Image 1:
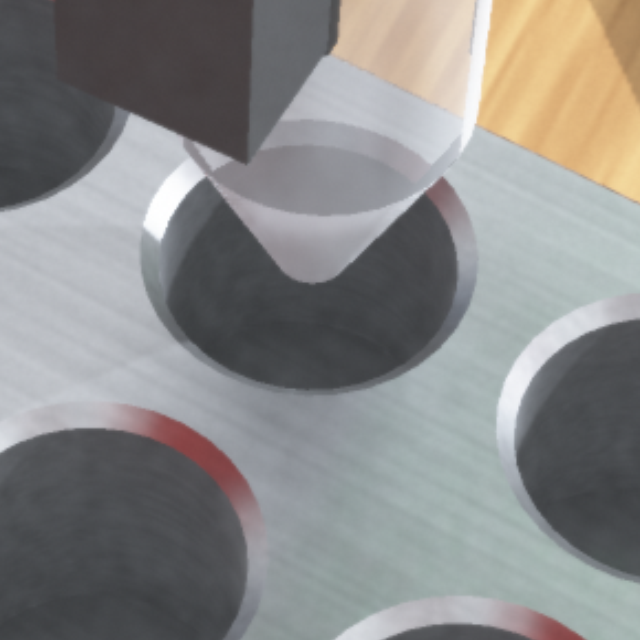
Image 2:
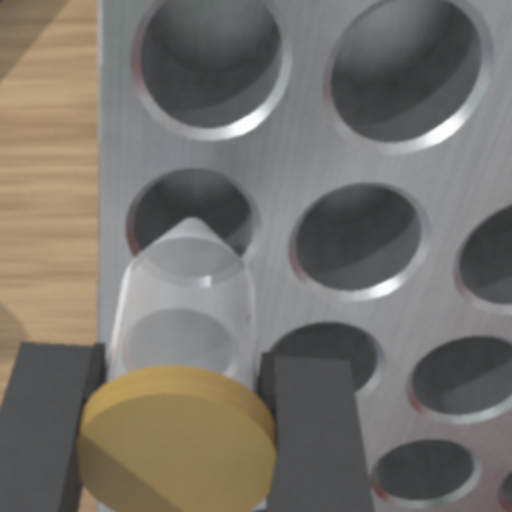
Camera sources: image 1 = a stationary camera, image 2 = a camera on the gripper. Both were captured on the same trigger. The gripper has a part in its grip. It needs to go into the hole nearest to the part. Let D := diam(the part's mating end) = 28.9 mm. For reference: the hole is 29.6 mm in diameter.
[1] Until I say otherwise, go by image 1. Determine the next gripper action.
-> It's lined up and straight, so slide it straight in.
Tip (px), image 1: (311, 252)
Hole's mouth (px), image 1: (309, 253)
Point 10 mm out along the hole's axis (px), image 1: (312, 193)
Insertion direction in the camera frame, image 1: [-0.02, 0.59, 0.81]
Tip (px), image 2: (192, 231)
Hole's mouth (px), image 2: (192, 231)
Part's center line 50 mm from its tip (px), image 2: (182, 367)
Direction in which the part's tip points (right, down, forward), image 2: [0.10, -0.69, 0.72]
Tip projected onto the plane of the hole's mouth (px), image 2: (192, 230)
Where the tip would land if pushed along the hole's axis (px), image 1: (311, 253)
